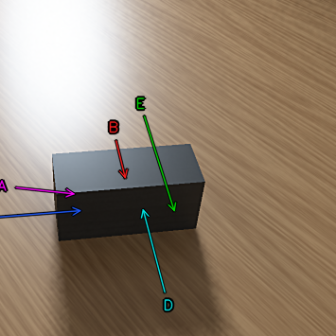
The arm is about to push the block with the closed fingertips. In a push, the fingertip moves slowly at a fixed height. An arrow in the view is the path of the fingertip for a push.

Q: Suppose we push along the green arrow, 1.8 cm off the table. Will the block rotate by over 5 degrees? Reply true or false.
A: true

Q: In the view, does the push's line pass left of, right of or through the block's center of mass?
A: Right of it

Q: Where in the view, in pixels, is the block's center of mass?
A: (125, 191)

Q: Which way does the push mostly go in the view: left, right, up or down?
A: down

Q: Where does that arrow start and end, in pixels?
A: From (144, 116) to (174, 210)
